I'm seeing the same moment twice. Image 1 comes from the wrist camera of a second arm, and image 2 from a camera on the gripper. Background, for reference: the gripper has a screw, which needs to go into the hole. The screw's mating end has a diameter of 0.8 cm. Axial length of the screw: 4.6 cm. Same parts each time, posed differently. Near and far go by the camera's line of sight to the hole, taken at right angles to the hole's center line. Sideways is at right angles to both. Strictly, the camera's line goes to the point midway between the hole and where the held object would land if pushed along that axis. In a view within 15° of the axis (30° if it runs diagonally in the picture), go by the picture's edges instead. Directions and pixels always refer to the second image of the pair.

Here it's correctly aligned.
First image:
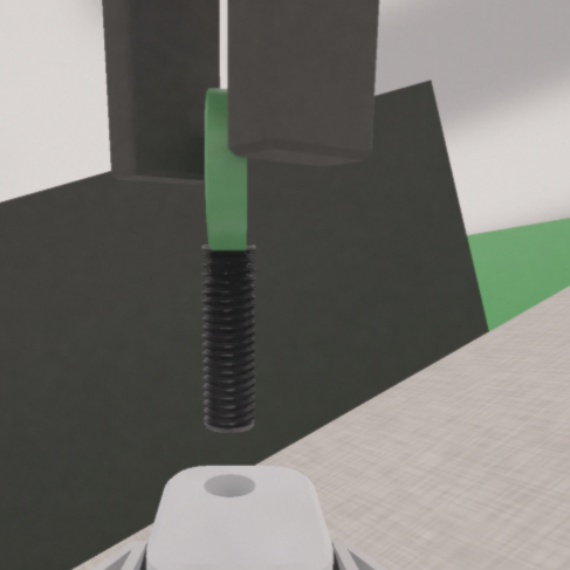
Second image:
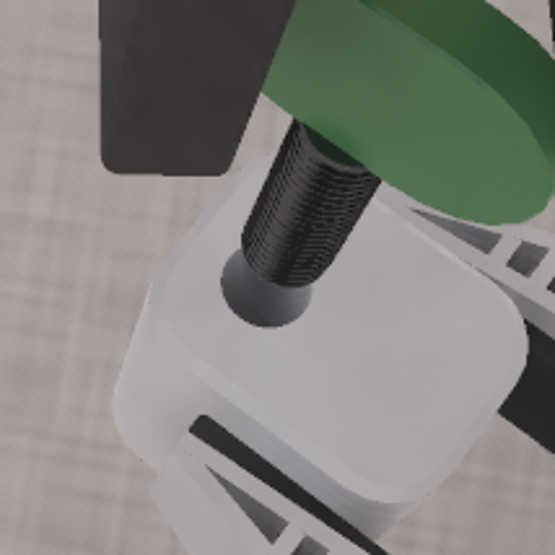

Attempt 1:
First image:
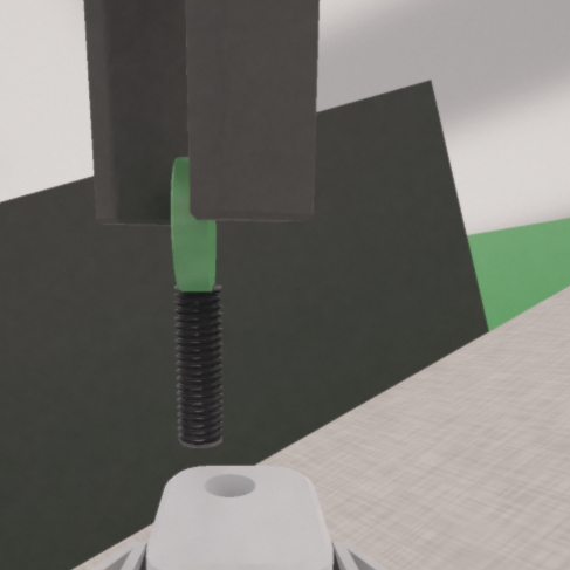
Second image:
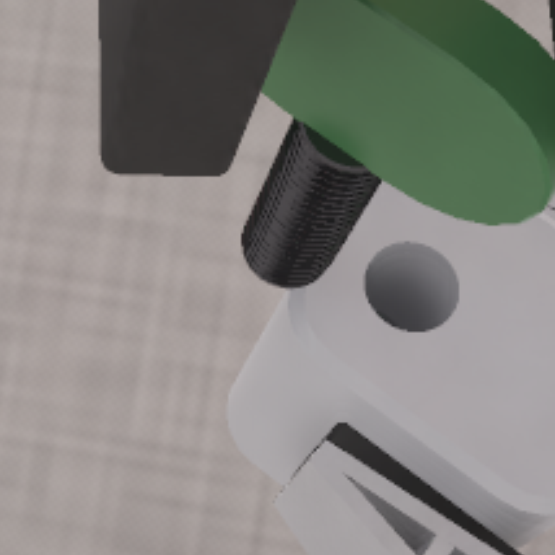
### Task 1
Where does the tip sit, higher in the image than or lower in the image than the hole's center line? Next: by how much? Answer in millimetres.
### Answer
higher, 2.4 mm
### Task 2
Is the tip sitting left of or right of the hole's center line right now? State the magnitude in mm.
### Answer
left, 11.3 mm
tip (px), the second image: (286, 246)
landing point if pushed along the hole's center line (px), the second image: (279, 260)
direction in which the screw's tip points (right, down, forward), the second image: [-0.01, 0.36, 0.93]

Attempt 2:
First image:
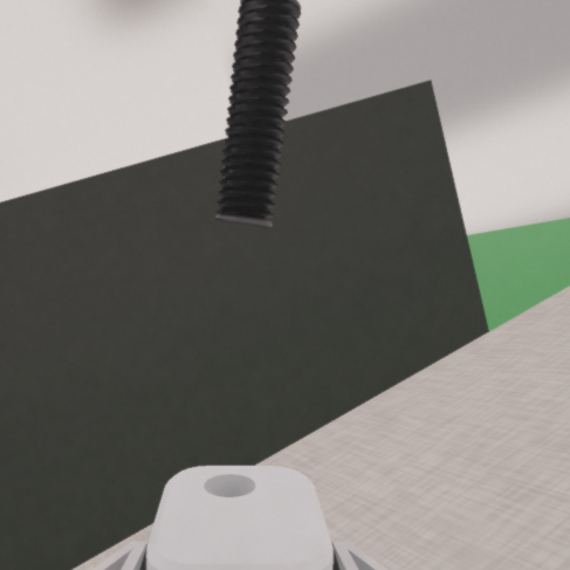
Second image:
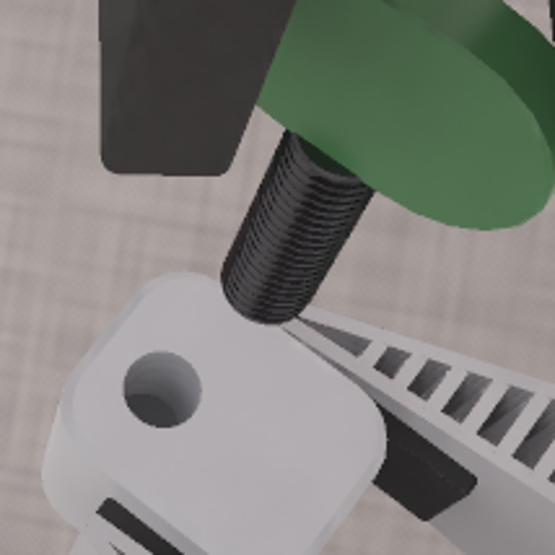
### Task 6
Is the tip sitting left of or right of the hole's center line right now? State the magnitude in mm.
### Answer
right, 3.8 mm
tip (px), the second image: (265, 284)
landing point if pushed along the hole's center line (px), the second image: (201, 395)
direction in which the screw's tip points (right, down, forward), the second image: [-0.06, 0.45, 0.89]

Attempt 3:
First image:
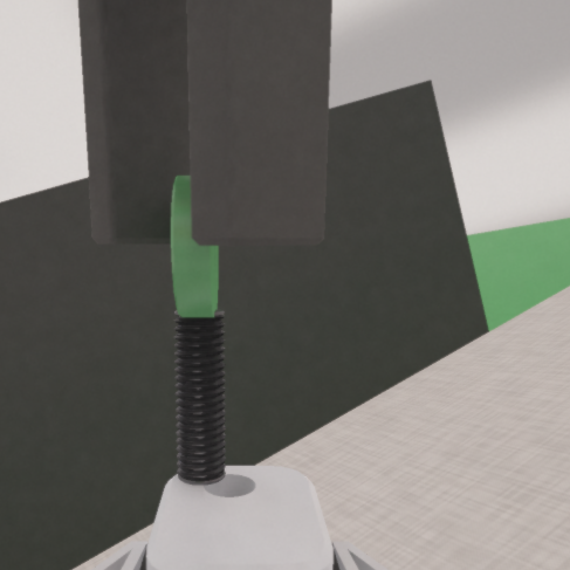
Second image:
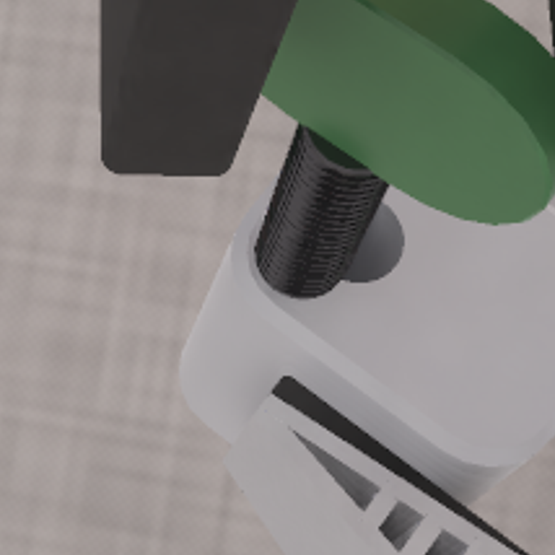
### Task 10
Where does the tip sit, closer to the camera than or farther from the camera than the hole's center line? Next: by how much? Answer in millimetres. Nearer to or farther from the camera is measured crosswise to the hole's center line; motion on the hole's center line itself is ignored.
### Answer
closer, 4.3 mm
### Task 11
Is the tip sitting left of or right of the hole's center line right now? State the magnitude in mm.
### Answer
left, 3.1 mm
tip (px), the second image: (300, 257)
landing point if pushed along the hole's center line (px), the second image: (299, 258)
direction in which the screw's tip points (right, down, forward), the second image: [0.02, 0.39, 0.92]
